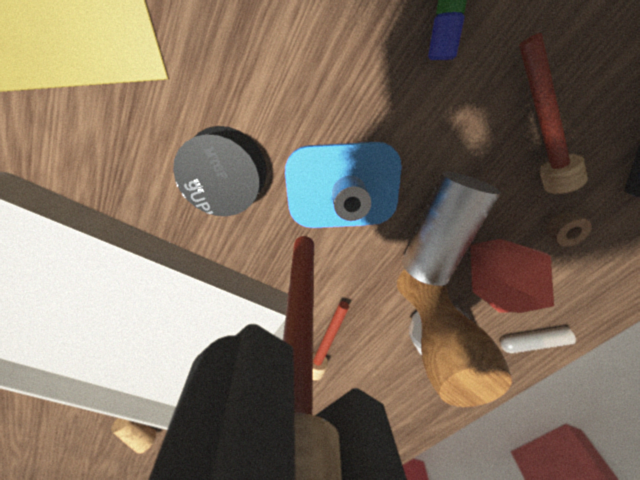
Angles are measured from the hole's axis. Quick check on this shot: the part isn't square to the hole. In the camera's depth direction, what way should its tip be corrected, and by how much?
Away from the camera, 2.1°

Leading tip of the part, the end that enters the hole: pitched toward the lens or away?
Toward the lens

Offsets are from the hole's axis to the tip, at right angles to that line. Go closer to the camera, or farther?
Farther.

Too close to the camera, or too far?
Too close.

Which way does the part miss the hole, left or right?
left

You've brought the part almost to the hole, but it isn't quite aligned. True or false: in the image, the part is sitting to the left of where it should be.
True

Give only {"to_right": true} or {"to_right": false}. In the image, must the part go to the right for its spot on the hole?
{"to_right": true}
